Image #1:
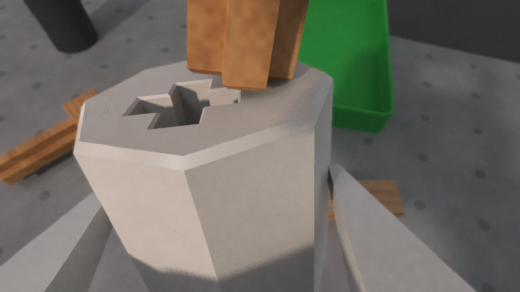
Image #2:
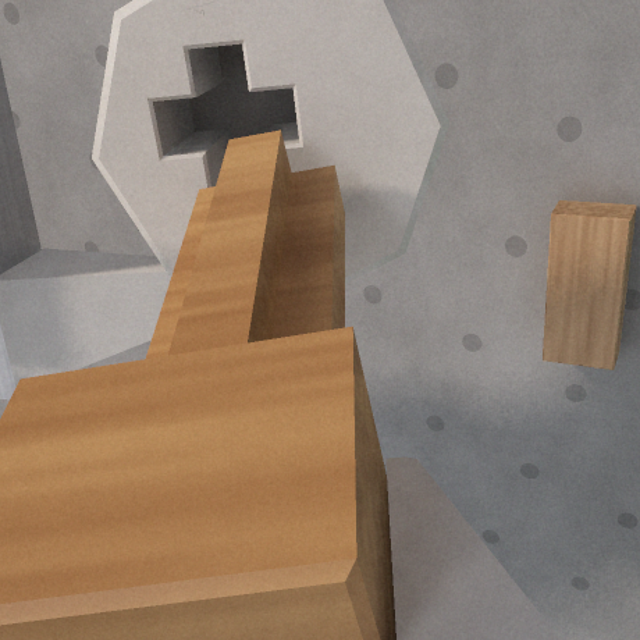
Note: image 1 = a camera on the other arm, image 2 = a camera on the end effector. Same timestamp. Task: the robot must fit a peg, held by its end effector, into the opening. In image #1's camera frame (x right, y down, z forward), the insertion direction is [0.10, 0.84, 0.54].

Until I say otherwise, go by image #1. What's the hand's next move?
Swing the peg's rear end 14° left and 3° farther from the camera, pivoting on its tip. Turn it 5° clockwise, as seen from its rear end. Move the peg 13.2 mm left and 4.3 mm closer to the camera. Then slide it straight in.

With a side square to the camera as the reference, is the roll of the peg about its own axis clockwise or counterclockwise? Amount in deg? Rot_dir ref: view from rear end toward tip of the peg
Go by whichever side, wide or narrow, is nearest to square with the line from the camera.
counterclockwise, 6°

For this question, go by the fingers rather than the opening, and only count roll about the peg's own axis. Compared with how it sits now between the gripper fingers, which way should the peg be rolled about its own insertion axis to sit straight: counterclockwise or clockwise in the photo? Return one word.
clockwise

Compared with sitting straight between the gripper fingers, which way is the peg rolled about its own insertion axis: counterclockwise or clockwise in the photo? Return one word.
counterclockwise
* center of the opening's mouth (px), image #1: (185,99)
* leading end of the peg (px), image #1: (239,72)
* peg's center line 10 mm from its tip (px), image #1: (244,26)
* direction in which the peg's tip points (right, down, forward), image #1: [-0.14, 0.83, 0.54]
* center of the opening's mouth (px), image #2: (226,123)
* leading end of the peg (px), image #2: (273,197)
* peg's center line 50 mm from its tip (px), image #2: (245,381)
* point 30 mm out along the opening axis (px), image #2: (195,151)
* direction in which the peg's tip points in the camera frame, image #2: [-0.02, -0.65, 0.76]
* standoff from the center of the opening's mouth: 2.8 mm
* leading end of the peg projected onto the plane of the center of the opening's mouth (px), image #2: (274,194)
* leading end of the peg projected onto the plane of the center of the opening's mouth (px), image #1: (241,83)
